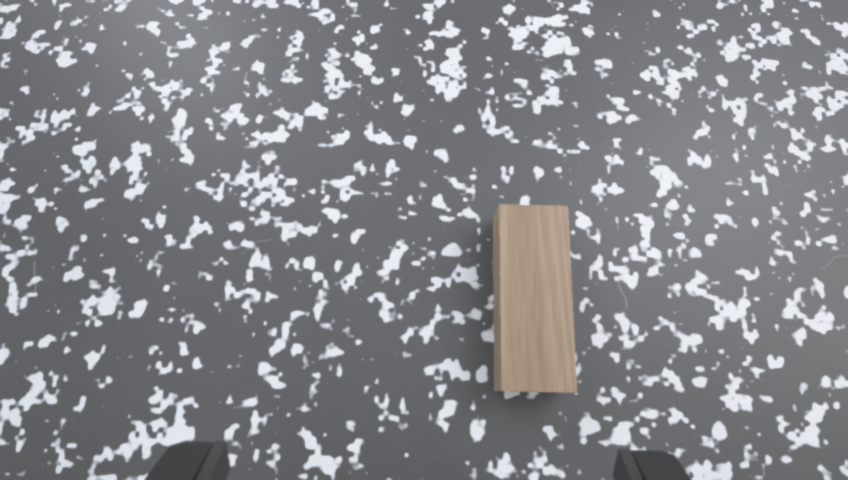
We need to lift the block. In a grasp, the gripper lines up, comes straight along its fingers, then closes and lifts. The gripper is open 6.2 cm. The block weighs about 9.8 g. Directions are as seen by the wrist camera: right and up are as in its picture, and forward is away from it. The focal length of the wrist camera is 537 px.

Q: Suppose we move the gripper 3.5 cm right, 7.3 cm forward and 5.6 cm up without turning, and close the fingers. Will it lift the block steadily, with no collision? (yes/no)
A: no
